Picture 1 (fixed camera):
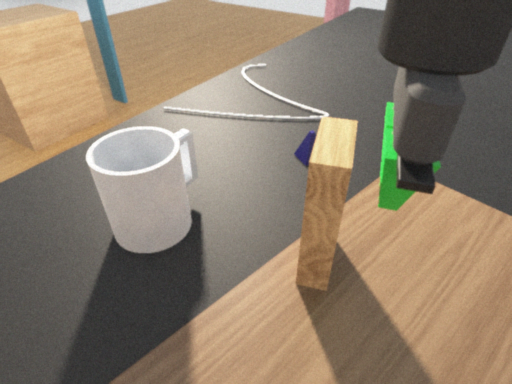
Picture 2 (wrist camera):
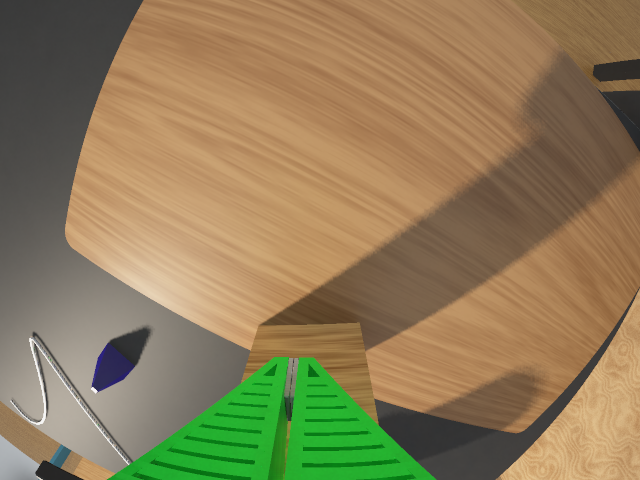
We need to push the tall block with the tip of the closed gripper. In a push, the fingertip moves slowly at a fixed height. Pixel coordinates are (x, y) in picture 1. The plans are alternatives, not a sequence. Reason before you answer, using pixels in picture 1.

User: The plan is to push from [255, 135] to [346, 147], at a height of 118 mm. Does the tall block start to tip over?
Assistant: Center of mass: [324, 207]
The push is 118 mm up, and the edge of the base is 13 mm past the center of mass.
Tipping takes table friction over about 0.1, and most tables have more.
Answer: Yes.

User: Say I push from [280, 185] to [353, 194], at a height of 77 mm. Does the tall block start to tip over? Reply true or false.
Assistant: Center of mass: [324, 207]
The push is 77 mm up, and the edge of the base is 13 mm past the center of mass.
Tipping takes table friction over about 0.2, and most tables have more.
Answer: true
